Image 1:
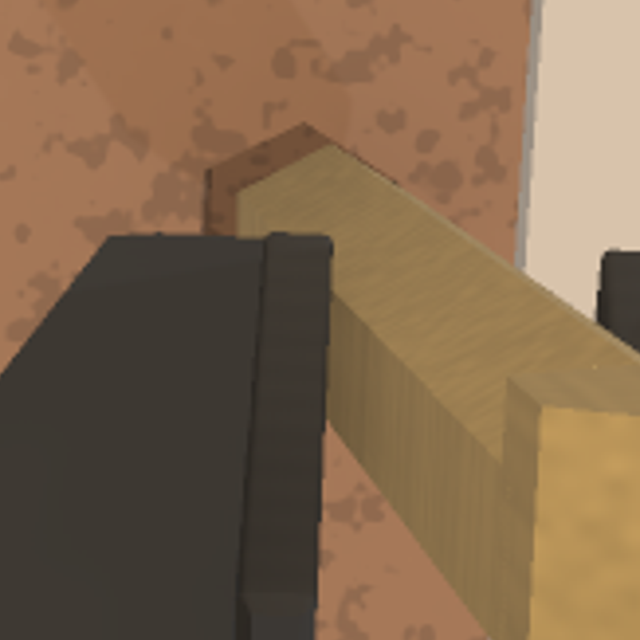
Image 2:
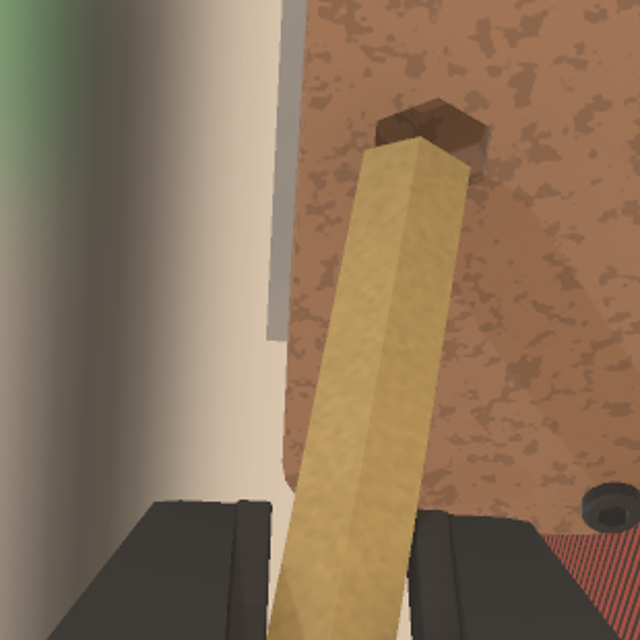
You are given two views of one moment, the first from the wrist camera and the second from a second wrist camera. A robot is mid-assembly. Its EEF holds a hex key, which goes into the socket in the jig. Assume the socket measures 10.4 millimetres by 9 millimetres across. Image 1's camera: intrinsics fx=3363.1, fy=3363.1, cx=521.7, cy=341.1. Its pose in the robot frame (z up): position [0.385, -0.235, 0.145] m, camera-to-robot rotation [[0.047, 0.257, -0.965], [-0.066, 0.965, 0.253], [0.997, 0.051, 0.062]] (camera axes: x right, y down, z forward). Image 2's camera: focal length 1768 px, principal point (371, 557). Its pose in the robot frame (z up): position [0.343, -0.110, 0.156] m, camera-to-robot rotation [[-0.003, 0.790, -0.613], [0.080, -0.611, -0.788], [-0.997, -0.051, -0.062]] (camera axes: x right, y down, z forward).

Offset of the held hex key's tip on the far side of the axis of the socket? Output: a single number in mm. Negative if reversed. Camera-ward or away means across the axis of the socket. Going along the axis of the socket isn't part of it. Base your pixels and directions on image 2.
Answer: -0.1
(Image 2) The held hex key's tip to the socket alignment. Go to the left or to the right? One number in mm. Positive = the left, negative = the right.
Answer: -1.3
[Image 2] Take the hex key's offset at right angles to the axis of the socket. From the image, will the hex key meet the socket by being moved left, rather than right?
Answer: No
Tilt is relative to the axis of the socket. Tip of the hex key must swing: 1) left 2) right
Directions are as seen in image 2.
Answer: 1
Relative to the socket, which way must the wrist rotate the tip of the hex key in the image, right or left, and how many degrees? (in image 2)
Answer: Left, 8 degrees
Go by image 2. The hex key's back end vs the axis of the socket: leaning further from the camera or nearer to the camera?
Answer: Further
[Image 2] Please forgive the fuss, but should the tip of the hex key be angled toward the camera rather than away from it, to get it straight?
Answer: No
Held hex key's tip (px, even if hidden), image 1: (324, 245)
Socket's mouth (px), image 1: (298, 231)
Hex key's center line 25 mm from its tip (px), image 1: (407, 324)
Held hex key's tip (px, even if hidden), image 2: (415, 175)
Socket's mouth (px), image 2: (431, 151)
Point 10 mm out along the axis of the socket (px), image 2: (433, 237)
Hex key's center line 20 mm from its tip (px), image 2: (379, 377)
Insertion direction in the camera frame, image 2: [0.00, -0.79, 0.61]
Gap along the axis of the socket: 2.9 mm
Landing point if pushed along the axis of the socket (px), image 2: (415, 150)
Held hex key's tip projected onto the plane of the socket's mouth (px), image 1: (325, 231)
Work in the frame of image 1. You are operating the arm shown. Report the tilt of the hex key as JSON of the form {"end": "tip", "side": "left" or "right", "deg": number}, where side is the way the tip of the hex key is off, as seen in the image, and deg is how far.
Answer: {"end": "tip", "side": "left", "deg": 8}
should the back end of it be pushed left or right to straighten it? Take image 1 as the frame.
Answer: left
